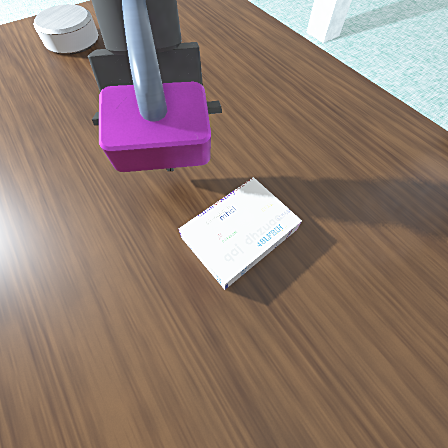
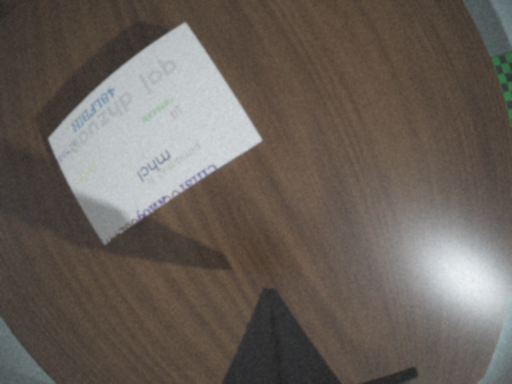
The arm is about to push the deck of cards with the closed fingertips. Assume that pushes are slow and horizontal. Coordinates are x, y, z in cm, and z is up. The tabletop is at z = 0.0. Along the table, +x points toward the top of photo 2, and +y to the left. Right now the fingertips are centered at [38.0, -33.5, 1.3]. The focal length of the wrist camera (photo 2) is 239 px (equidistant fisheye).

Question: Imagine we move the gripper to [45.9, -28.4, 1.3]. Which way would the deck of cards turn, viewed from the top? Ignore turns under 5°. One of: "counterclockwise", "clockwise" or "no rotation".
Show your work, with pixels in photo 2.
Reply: The push goes from [268, 291] to [161, 139].
In photo 2, it goes mostly up.
The center of mass is at [141, 136].
The push's line passes right of the center of mass.
Pushing up, right of the center of mass, turns it counterclockwise.
Answer: counterclockwise
